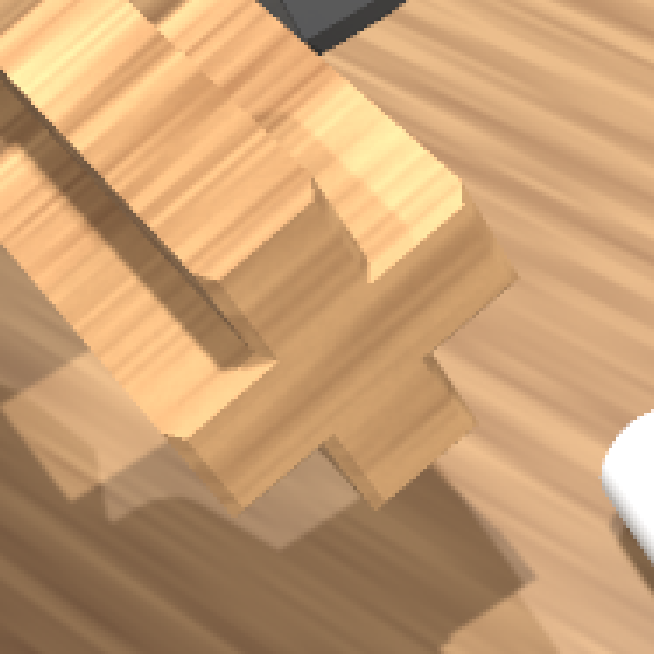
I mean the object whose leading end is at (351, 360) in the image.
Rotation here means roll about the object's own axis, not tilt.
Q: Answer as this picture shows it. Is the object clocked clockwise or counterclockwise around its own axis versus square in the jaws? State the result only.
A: counterclockwise
